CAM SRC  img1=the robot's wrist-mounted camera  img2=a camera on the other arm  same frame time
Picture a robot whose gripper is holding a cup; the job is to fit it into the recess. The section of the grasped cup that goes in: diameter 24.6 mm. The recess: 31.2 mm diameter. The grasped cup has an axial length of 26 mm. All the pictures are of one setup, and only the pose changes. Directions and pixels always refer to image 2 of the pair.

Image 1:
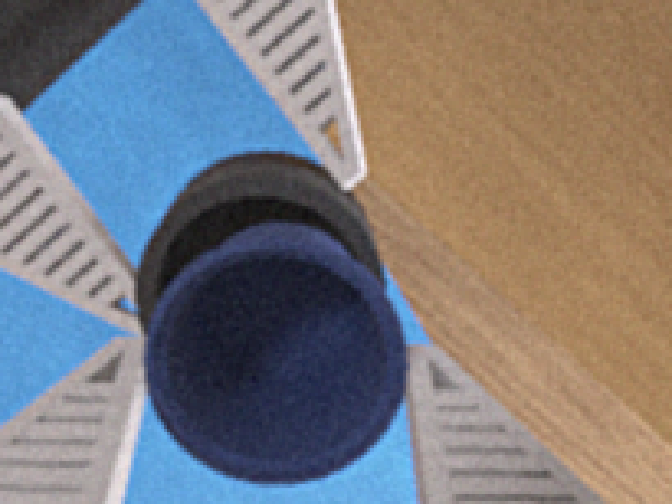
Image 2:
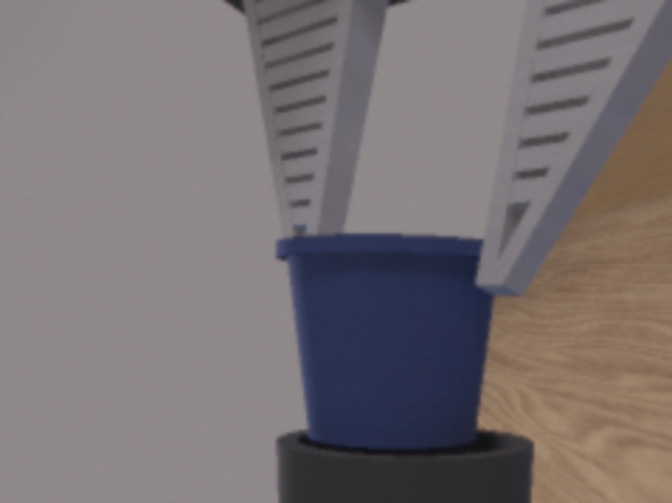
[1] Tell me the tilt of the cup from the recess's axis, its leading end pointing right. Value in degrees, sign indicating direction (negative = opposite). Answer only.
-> 0.0
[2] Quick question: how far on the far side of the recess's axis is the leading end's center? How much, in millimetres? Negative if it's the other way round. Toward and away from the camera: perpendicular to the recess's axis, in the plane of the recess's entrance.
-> 2.4
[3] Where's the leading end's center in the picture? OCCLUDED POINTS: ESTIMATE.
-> (392, 435)
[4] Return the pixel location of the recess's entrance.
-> (405, 439)
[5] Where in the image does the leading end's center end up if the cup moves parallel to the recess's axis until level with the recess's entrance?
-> (392, 437)

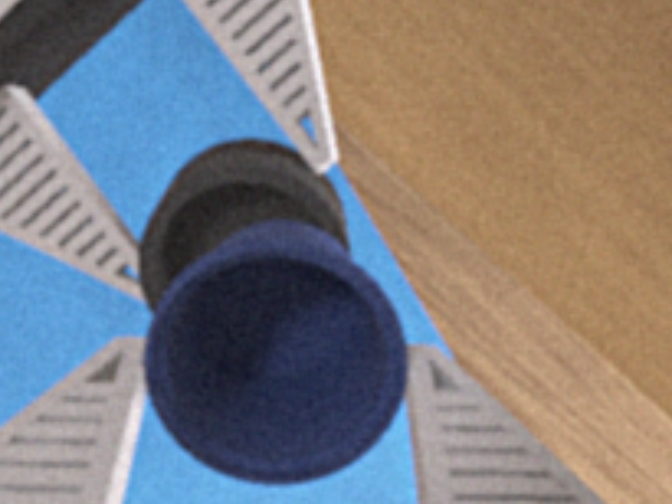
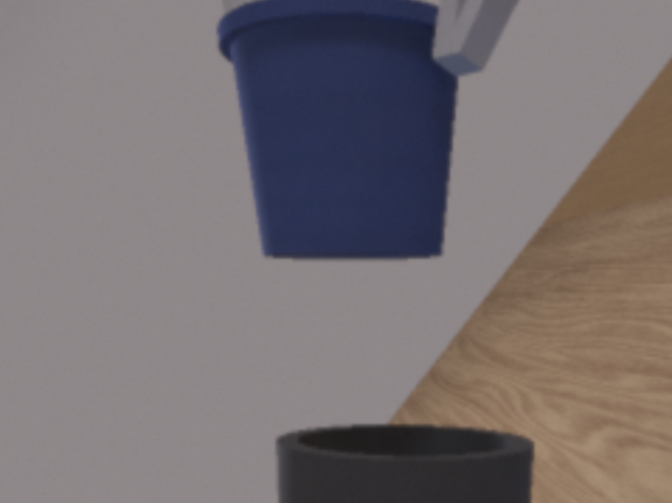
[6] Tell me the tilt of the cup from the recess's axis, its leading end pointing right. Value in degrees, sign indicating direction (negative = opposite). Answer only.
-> 1.3
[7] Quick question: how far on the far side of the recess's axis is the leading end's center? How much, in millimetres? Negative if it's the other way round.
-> 2.2
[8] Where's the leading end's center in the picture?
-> (353, 256)
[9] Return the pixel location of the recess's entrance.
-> (405, 439)
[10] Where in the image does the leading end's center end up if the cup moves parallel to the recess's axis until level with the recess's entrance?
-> (354, 436)

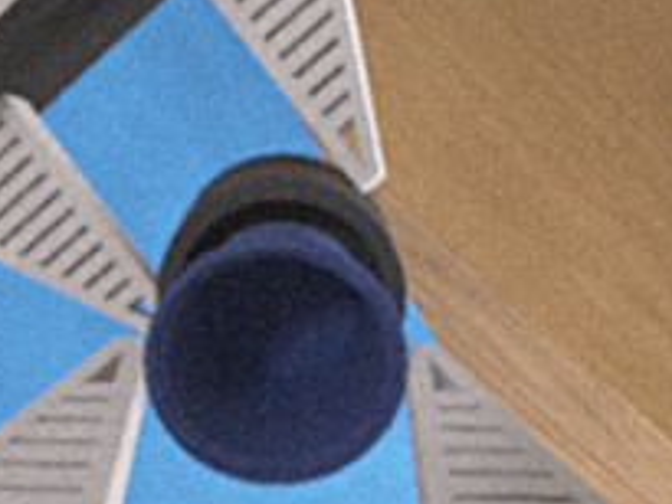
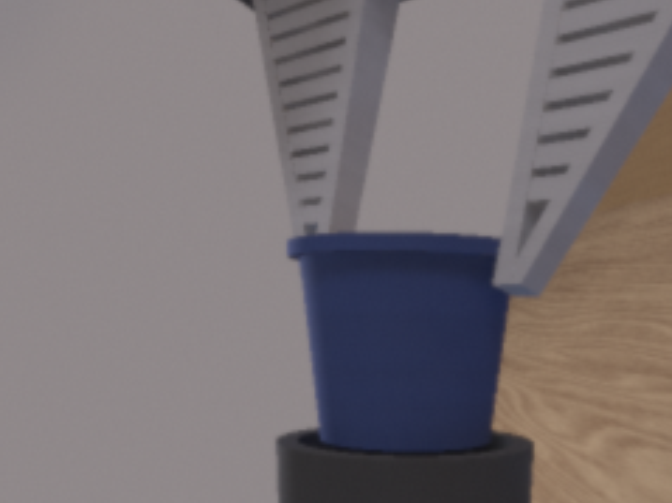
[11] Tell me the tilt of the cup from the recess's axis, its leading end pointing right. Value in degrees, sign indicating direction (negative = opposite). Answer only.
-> 0.0
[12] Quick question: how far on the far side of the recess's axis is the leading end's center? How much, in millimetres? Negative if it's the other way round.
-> 0.0
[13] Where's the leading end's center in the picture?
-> (405, 438)
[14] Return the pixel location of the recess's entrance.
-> (405, 439)
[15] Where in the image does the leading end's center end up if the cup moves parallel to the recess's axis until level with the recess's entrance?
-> (405, 439)

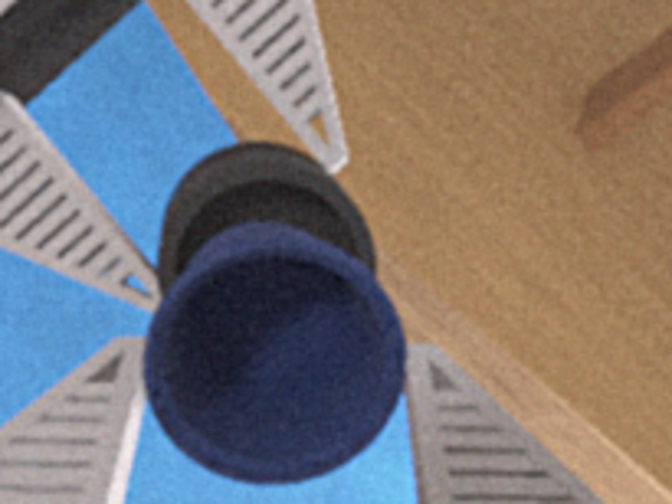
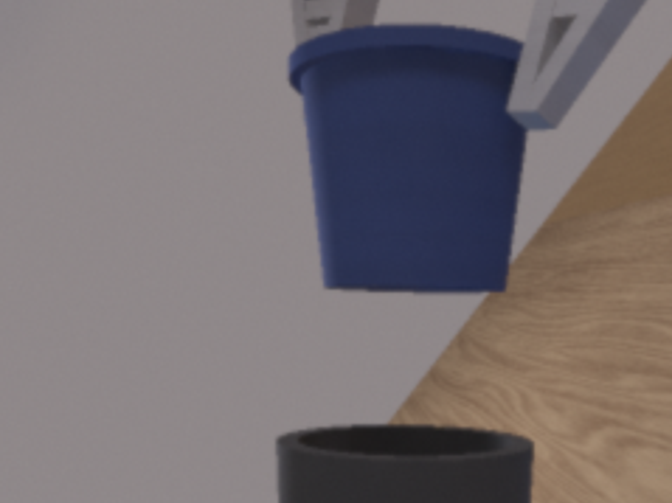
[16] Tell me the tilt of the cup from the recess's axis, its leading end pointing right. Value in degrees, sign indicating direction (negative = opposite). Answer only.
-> 0.0
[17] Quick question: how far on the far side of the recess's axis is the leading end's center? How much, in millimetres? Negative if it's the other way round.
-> -2.1
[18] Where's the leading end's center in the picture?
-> (415, 289)
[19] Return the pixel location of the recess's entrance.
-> (405, 439)
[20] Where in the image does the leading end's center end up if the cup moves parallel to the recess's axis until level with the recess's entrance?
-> (413, 441)
